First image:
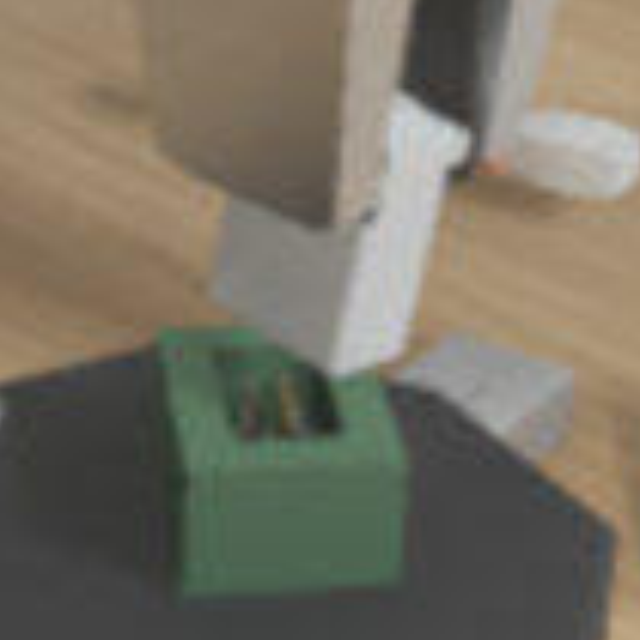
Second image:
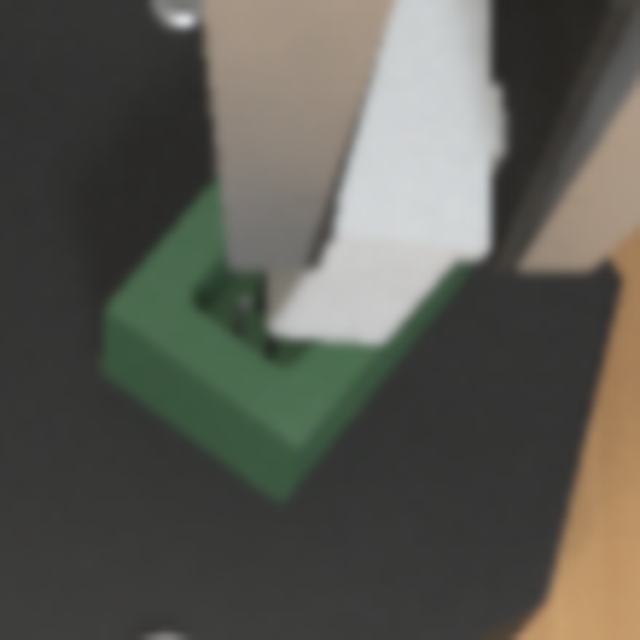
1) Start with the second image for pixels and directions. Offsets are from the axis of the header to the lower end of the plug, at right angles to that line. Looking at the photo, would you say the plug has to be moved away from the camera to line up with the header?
Yes
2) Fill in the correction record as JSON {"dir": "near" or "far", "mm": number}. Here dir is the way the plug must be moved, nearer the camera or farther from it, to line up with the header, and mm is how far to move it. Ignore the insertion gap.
{"dir": "far", "mm": 1.1}
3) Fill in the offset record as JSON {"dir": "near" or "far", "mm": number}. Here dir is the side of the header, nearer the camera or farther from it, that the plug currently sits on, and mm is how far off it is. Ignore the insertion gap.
{"dir": "near", "mm": 1.1}
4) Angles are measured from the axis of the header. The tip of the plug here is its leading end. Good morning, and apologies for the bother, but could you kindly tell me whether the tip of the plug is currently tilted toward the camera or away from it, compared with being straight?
Away
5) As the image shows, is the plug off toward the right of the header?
Yes
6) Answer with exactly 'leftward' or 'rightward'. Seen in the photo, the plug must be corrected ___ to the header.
leftward
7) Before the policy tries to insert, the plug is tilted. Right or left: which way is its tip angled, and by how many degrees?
Left, 8.3 degrees
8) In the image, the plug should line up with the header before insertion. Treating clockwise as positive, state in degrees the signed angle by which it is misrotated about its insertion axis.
-36.6°
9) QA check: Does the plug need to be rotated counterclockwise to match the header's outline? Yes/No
No
